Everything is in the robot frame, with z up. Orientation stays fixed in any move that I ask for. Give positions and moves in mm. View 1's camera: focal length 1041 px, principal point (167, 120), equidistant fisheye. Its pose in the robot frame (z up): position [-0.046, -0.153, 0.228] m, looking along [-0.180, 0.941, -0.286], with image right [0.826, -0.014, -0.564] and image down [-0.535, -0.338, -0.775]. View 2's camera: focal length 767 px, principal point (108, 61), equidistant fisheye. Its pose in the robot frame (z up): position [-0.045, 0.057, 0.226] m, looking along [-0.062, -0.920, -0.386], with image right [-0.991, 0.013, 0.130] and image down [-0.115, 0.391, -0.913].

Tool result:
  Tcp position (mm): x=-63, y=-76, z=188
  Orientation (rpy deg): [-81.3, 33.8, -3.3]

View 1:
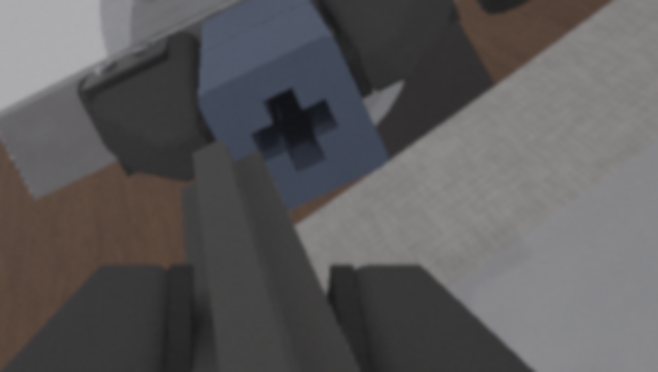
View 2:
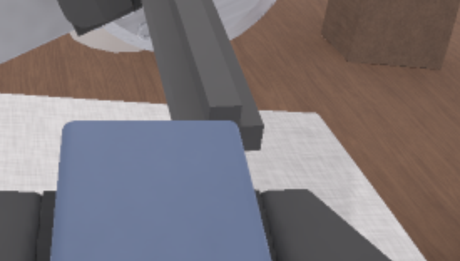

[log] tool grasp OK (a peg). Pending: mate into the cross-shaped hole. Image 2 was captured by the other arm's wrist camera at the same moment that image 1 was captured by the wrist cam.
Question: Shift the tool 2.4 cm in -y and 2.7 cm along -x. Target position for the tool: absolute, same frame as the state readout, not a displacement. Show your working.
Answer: Now at x=-63, y=-76, z=188
Move by x=-27, y=-24, z=0
x: -63 - 27 = -90
y: -76 - 24 = -100
z: 188 + 0 = 188
Answer: x=-90, y=-100, z=188
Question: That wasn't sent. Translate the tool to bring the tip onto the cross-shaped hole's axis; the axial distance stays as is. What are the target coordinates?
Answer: x=-53, y=-76, z=186
